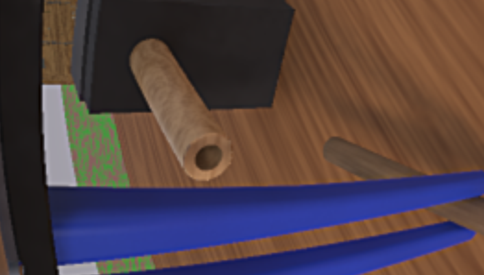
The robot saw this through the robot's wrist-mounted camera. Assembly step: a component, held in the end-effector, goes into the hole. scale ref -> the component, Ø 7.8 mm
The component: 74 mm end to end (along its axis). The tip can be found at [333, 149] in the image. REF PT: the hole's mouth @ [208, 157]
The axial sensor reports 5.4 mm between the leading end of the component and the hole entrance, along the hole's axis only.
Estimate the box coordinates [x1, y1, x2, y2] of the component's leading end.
[322, 135, 344, 162]
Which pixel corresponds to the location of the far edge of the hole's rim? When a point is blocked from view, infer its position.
[216, 166]
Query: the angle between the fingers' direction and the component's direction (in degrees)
95
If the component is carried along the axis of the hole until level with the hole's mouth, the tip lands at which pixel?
[323, 139]
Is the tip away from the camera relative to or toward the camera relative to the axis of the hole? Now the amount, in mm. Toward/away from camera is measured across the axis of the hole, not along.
22.7 mm away
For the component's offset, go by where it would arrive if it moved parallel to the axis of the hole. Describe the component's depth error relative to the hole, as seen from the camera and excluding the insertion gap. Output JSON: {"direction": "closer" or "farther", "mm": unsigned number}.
{"direction": "farther", "mm": 22.7}
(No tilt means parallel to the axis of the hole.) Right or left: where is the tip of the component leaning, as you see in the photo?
left
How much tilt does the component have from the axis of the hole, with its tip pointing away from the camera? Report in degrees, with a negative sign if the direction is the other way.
13
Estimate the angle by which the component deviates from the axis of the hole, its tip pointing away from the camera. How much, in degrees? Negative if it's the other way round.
13
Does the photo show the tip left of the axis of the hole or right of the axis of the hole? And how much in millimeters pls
28.4 mm right
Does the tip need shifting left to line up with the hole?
yes
